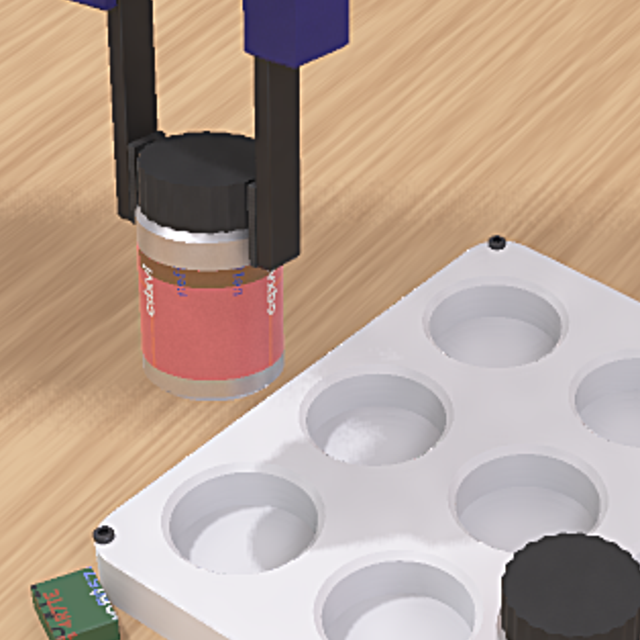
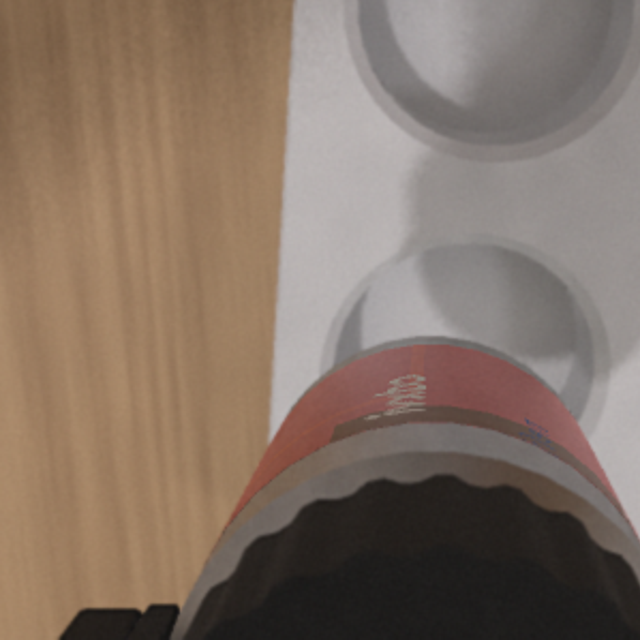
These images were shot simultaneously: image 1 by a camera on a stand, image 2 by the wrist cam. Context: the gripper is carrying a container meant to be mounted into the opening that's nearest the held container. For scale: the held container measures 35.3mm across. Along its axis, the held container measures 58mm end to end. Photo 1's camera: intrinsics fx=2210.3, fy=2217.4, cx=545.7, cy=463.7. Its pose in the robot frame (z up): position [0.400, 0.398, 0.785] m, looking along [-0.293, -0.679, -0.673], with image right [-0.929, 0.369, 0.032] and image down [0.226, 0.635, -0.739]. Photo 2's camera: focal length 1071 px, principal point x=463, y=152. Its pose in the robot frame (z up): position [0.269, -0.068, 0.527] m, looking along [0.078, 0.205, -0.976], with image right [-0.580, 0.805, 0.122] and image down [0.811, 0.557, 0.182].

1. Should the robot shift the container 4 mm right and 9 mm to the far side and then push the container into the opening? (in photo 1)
Not yet. That move goes the wrong way. Tilt the container's rear end 3 deg left and 11 deg to the near side, pivoting on its leading end. Move the container 4 mm right and 9 mm to the near side. Then push it straight in.
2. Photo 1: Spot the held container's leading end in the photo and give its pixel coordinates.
x=214, y=370
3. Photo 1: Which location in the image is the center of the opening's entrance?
x=243, y=516
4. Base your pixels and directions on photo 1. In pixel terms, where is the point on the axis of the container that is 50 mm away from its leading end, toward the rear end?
x=208, y=188
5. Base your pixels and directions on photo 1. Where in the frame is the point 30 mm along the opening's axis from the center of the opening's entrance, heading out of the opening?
x=236, y=431
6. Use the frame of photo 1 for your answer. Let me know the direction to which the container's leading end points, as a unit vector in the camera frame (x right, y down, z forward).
[-0.05, 0.86, 0.51]
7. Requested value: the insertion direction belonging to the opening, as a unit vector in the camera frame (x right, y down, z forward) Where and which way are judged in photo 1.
[-0.03, 0.74, 0.67]
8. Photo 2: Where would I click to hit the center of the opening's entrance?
x=467, y=376
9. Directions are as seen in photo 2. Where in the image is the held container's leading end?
x=429, y=498
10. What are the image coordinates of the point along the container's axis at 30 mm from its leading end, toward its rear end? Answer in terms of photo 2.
x=429, y=626
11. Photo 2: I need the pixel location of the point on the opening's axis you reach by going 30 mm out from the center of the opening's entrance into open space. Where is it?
x=499, y=473
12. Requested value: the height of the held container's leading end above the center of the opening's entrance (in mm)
43 mm
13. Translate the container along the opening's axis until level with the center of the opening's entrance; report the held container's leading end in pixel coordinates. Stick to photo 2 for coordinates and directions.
x=402, y=352
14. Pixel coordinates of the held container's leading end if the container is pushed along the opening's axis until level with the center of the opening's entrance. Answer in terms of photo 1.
x=225, y=494
